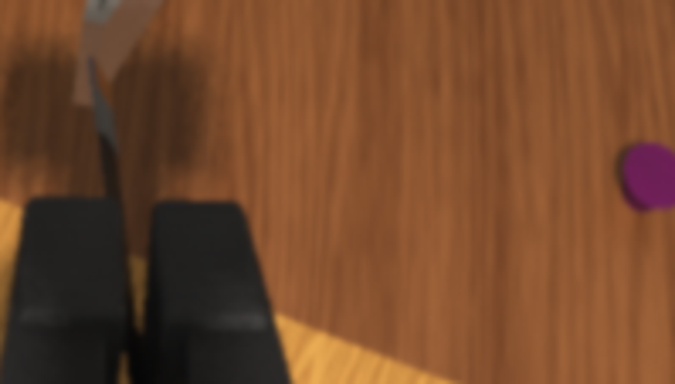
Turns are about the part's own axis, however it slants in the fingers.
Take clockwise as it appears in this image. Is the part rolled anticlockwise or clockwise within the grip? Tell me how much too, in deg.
18° anticlockwise
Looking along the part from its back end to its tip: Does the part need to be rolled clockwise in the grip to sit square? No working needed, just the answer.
yes
